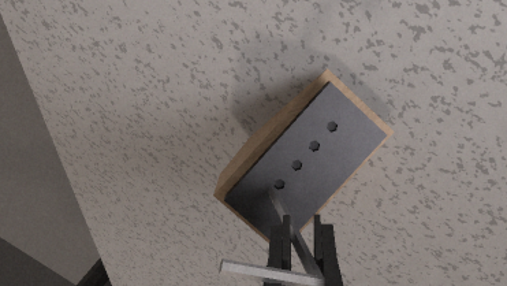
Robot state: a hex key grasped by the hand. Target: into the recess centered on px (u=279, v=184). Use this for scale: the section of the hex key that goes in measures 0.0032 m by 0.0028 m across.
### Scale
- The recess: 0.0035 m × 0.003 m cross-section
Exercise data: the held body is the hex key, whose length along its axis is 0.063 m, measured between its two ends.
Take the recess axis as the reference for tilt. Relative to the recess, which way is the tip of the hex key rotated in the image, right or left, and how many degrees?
Left, 8 degrees
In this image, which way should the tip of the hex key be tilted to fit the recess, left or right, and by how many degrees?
Right, 8 degrees
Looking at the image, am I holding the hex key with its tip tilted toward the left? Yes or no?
Yes
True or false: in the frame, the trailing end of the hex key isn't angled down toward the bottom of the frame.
False
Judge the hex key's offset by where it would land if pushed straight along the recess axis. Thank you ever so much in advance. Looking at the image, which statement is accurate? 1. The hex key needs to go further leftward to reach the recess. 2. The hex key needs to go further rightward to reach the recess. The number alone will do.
2
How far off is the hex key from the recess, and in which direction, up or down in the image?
2.1 mm down
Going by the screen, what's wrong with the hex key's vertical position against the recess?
It's low
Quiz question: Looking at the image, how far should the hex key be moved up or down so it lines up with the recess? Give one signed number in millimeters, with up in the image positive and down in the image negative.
+2.1 mm
